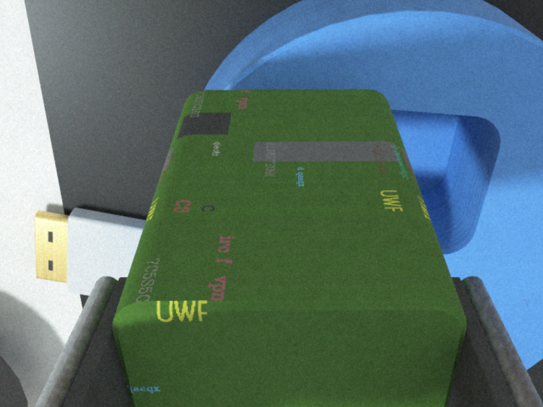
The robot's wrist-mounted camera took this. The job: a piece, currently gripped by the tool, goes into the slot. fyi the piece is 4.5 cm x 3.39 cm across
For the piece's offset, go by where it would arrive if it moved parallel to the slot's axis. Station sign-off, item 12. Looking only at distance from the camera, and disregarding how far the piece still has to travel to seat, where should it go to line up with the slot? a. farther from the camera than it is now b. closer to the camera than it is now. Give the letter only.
a
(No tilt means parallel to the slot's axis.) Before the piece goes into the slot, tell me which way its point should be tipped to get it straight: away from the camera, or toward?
Away
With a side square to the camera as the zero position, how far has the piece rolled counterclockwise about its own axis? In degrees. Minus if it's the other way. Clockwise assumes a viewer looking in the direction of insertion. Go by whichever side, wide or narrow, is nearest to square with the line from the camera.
-1
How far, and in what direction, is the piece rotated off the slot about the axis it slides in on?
5 degrees counterclockwise
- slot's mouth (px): (389, 185)
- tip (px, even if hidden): (286, 159)
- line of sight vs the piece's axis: 27°
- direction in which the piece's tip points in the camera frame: [-0.01, -0.60, 0.80]
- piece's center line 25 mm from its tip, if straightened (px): (285, 212)
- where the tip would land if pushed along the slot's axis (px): (287, 141)
